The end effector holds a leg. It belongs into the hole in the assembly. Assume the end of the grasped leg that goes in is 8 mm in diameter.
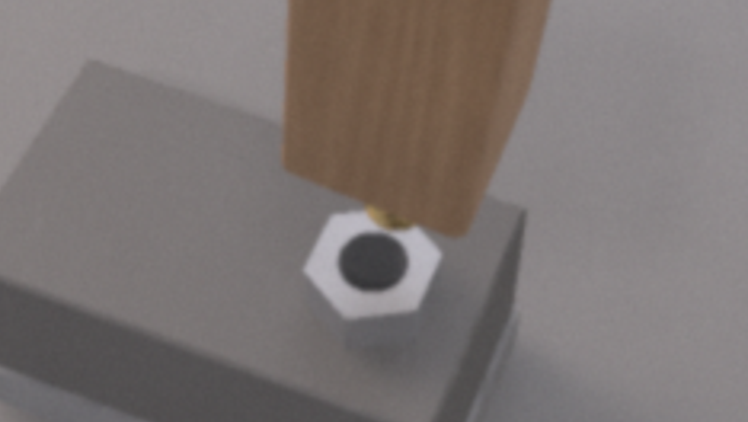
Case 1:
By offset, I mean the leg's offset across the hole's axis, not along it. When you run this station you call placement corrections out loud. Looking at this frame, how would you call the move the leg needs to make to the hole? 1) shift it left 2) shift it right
1
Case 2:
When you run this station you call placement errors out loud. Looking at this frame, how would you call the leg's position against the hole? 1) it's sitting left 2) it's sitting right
2
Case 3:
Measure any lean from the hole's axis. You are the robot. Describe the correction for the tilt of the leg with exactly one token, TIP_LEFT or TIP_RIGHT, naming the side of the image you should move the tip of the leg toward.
TIP_RIGHT
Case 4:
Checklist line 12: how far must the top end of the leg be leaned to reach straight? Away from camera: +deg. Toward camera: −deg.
9°
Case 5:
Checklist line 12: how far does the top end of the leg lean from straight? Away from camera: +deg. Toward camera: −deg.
-9°
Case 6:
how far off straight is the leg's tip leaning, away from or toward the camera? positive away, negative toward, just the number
+9°
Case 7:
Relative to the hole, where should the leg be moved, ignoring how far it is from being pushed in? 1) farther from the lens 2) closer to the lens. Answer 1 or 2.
2
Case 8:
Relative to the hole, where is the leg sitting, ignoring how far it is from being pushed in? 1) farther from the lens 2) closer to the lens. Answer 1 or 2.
1
